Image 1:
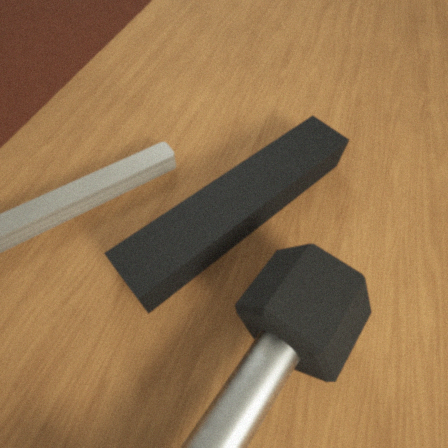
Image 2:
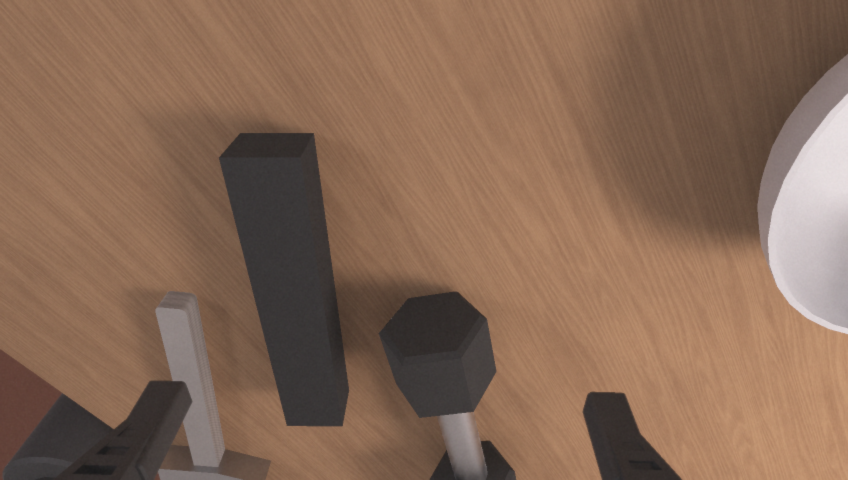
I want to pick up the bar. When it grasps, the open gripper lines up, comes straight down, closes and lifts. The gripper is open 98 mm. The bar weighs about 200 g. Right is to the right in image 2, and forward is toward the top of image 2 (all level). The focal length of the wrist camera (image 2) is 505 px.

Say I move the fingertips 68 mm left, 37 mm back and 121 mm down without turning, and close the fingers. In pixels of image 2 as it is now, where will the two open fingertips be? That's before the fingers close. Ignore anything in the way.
[173, 242] and [371, 246]

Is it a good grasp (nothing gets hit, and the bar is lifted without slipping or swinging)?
No.

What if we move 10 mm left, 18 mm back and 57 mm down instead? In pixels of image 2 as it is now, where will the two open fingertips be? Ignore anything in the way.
[239, 299] and [509, 305]

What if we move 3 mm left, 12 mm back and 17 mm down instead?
[214, 373] and [552, 381]

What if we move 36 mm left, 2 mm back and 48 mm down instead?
[143, 278] and [438, 285]

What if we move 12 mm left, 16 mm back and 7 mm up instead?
[149, 453] and [532, 463]
